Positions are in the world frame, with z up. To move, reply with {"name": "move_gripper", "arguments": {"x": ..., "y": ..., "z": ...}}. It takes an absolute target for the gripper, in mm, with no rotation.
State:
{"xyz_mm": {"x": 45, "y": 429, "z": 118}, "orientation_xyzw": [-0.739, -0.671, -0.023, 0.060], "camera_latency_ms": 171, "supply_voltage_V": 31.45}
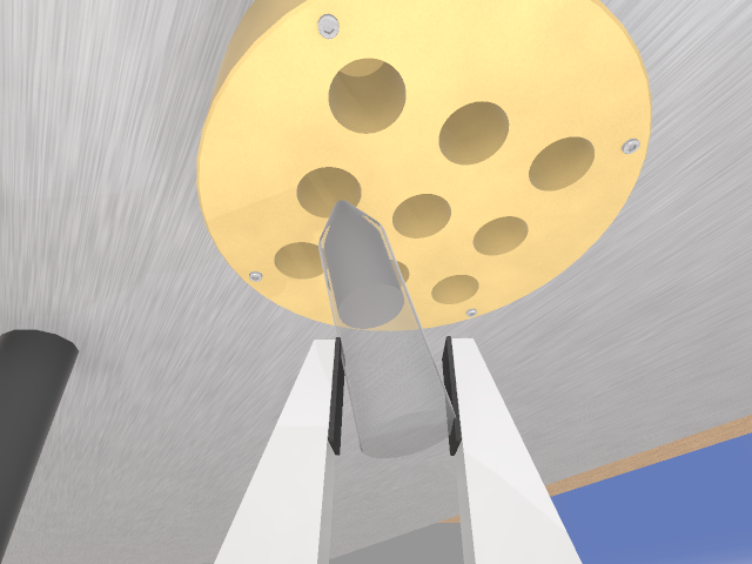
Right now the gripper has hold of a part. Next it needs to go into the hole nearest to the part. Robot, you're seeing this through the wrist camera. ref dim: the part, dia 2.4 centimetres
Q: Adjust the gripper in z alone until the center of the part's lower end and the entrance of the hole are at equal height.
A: {"name": "move_gripper", "arguments": {"x": 45, "y": 429, "z": 112}}
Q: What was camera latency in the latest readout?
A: 171 ms
